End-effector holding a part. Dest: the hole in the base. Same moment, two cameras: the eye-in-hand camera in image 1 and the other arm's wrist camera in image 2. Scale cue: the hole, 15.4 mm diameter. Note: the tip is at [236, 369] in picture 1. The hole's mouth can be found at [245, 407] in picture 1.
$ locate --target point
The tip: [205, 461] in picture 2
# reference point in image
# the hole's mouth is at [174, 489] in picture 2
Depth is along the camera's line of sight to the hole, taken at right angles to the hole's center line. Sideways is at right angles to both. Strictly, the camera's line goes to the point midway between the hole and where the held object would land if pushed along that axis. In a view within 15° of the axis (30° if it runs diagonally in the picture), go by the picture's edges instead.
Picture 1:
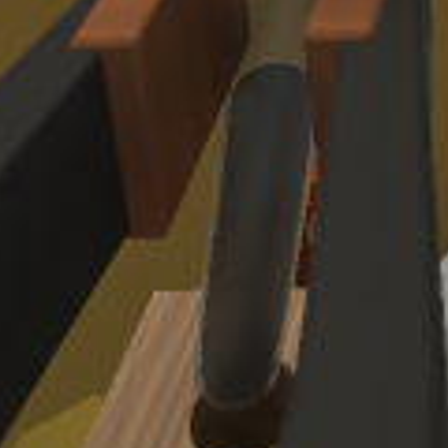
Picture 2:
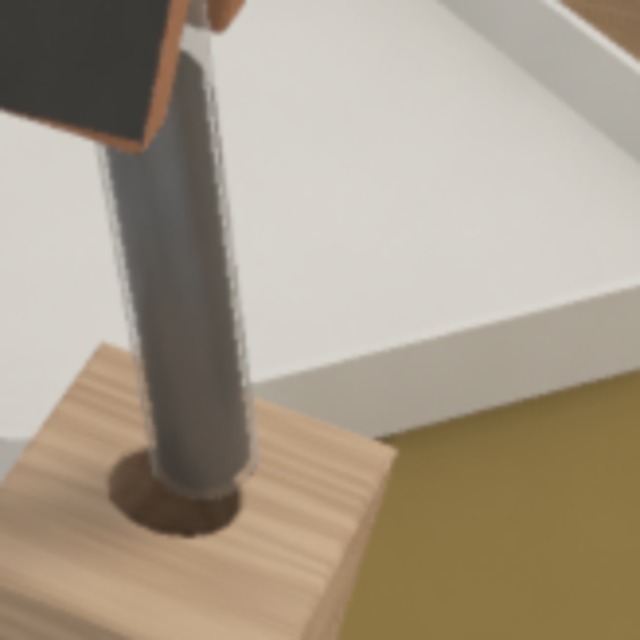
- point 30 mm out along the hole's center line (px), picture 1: [221, 237]
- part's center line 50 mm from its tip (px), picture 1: [268, 144]
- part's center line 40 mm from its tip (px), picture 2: [169, 218]
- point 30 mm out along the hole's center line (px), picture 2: [223, 285]
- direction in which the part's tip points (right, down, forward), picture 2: [0.24, 0.62, 0.75]
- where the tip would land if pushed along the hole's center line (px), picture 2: [199, 488]
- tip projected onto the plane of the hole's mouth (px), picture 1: [239, 392]
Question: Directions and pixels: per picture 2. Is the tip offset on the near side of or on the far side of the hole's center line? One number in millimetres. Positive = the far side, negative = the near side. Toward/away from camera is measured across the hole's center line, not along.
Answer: 1.2
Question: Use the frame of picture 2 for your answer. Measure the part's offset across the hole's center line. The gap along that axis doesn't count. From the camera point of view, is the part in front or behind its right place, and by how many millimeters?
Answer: Behind, 1.2 mm
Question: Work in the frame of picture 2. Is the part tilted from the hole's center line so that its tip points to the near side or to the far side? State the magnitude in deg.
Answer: far side, 13°
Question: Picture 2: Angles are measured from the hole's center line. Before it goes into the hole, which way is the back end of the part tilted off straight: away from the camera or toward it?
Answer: The back end is tilted 13° toward the camera.
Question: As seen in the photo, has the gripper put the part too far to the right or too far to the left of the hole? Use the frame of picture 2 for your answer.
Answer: It has put it too far to the right.
